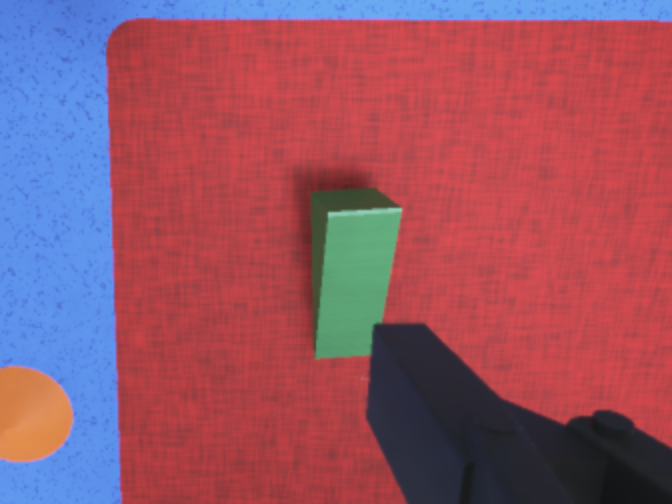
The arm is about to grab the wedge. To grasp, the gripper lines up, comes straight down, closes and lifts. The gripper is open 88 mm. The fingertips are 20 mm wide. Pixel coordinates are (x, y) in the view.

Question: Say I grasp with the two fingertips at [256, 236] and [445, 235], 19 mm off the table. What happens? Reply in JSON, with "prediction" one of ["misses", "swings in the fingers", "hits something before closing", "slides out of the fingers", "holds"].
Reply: {"prediction": "holds"}
